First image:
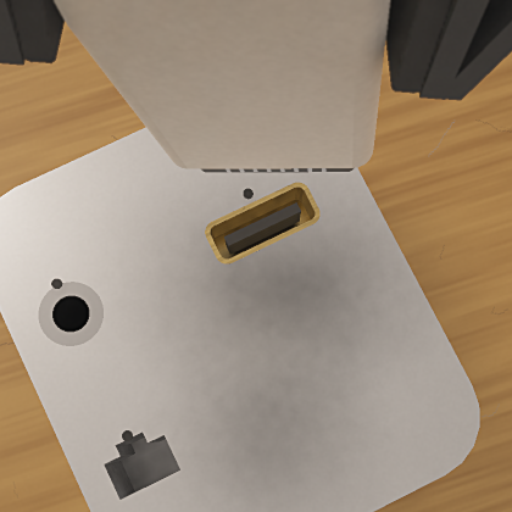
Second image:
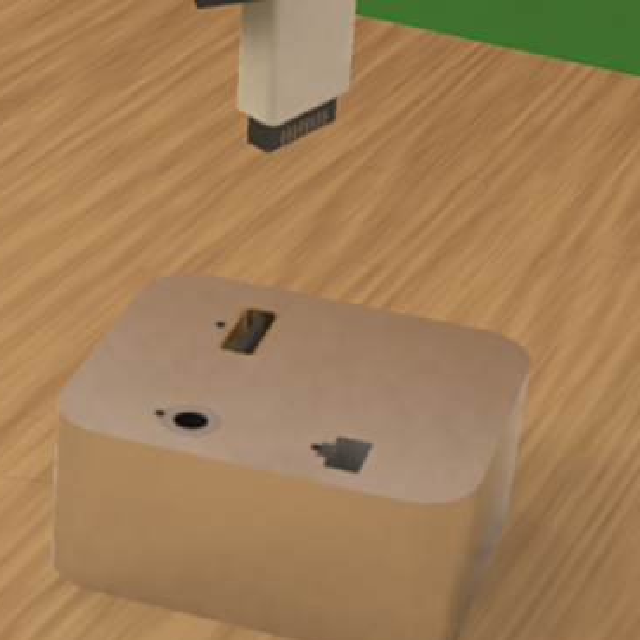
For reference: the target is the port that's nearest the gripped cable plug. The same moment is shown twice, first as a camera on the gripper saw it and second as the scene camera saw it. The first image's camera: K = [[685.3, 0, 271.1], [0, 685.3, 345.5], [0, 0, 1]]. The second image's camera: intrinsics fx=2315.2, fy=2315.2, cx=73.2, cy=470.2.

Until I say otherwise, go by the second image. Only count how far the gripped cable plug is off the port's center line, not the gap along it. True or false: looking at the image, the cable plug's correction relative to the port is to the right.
False
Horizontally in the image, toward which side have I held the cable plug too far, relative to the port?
The right.
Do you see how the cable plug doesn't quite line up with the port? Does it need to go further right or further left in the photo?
It needs to go further left.
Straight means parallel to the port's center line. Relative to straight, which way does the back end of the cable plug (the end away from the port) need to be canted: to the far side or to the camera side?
Far side
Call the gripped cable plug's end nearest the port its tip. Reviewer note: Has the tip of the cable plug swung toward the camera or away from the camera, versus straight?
The tip has swung 8° away from the camera.
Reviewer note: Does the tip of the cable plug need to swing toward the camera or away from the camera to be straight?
The tip needs to swing 8° toward the camera.
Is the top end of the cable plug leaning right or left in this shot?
Left.
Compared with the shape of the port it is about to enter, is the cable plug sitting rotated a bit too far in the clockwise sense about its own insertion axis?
Yes
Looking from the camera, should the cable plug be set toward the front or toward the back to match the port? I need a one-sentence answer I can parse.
It should be set toward the back.
